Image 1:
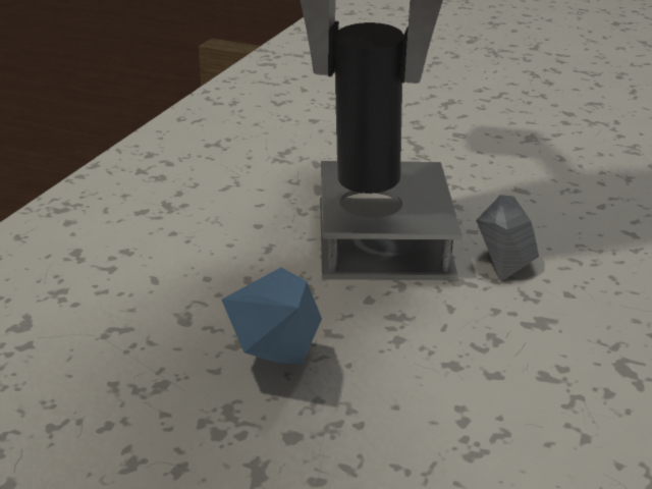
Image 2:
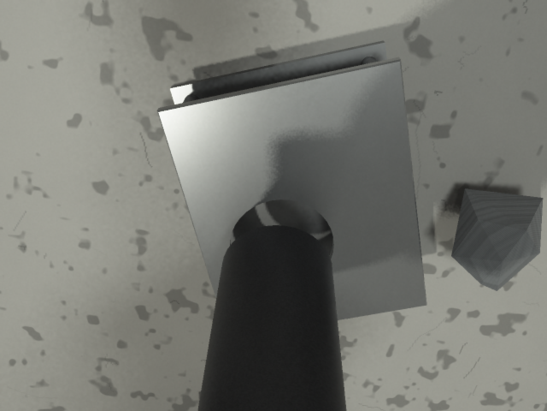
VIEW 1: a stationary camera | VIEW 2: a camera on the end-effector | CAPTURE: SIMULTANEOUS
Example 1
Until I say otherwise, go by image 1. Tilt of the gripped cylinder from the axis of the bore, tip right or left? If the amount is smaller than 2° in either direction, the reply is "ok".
right

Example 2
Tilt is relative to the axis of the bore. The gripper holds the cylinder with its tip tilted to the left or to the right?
The tip is tilted to the right.

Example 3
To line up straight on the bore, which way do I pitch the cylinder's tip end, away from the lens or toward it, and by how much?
Toward the lens, 5°

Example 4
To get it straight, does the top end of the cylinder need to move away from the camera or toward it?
Away

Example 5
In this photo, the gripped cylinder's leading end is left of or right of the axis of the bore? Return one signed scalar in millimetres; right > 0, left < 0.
-1.6

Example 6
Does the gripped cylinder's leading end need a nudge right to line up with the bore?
yes

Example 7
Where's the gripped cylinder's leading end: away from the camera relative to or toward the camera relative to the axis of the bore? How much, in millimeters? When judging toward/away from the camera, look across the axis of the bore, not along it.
away, 0.5 mm

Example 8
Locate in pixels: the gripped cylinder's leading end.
(369, 176)

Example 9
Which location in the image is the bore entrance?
(370, 202)

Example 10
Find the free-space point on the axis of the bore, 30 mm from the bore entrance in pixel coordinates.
(373, 147)

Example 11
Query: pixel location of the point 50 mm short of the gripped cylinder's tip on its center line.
(368, 83)

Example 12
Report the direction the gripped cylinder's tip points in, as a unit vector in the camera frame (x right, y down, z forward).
[0.03, 0.82, 0.58]

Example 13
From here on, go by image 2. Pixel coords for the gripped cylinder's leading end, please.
(277, 271)

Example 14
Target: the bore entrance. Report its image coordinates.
(281, 246)

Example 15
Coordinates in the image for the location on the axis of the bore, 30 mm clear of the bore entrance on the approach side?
(284, 306)

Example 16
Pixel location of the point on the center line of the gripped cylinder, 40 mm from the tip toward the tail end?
(273, 384)

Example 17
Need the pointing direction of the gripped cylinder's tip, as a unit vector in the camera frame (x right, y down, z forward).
[0.03, -0.53, 0.84]

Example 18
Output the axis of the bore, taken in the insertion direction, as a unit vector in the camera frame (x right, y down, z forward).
[0.00, -0.46, 0.89]

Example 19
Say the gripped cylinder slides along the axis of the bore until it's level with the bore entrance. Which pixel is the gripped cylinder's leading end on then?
(276, 245)

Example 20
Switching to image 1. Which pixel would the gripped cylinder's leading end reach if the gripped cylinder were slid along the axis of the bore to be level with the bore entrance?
(367, 201)
